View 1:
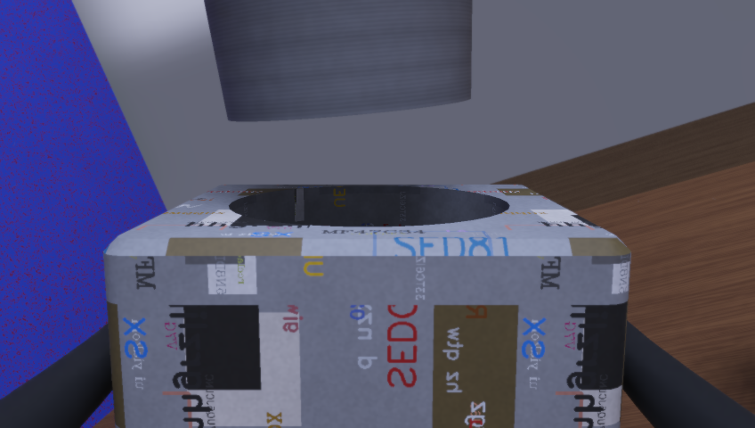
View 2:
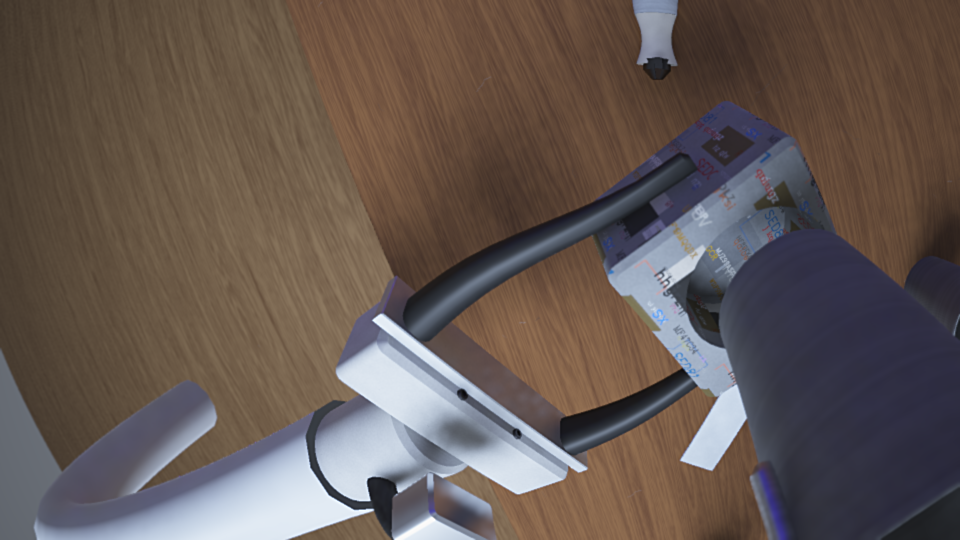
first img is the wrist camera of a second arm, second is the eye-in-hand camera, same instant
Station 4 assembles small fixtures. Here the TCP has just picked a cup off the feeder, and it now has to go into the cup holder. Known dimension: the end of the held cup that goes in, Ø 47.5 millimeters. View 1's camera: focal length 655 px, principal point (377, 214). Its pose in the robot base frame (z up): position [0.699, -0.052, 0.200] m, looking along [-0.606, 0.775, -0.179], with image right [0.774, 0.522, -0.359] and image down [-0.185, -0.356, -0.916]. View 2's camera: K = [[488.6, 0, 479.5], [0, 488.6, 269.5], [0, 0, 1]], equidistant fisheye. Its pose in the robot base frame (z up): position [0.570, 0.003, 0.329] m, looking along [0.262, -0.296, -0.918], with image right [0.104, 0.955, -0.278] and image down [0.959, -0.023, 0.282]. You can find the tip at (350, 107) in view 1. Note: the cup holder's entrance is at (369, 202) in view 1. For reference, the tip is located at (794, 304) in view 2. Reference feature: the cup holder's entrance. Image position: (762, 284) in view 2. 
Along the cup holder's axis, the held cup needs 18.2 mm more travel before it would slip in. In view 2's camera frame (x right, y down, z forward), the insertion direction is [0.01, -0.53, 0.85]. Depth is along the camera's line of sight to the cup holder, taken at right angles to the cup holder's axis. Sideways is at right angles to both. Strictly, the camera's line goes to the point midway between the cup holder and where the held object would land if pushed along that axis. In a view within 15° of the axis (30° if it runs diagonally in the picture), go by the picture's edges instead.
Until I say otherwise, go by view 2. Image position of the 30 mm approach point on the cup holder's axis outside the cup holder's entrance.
(807, 344)
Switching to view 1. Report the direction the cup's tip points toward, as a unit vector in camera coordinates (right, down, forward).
[0.09, 0.97, 0.21]
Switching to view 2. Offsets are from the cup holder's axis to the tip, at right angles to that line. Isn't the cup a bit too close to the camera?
Yes
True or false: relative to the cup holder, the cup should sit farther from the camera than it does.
True
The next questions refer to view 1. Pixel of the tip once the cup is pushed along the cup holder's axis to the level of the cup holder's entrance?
(350, 199)
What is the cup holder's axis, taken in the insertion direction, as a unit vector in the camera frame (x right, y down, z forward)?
[0.00, 0.99, 0.16]
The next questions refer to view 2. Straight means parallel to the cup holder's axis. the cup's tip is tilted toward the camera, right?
no
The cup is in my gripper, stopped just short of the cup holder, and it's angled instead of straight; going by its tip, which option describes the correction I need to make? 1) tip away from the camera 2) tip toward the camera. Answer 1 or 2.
2
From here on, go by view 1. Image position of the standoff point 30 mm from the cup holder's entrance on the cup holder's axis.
(369, 44)
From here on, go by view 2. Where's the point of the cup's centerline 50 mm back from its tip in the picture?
(874, 434)
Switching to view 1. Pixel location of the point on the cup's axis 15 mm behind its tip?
(342, 29)
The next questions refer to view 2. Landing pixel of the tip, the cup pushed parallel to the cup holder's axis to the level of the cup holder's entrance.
(766, 270)
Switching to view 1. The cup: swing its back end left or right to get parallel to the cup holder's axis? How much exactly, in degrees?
Right, 5 deg
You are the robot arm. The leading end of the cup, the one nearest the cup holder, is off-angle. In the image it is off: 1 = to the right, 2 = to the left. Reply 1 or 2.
1
